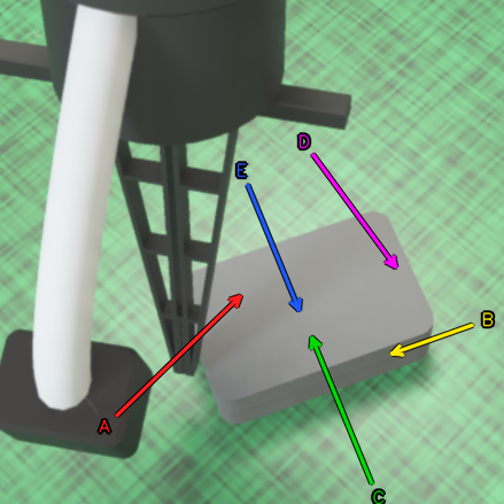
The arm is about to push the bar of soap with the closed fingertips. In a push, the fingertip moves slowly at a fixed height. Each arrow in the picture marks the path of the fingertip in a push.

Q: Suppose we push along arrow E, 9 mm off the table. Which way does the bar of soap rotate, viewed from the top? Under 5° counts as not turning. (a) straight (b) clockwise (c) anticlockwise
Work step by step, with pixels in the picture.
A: The push goes from [248, 185] to [299, 309].
In the picture, it goes mostly down.
The center of mass is at [305, 316].
The push's line passes through the center of mass.
Pushing down, through the center of mass, slides it with almost no turn.
Answer: a
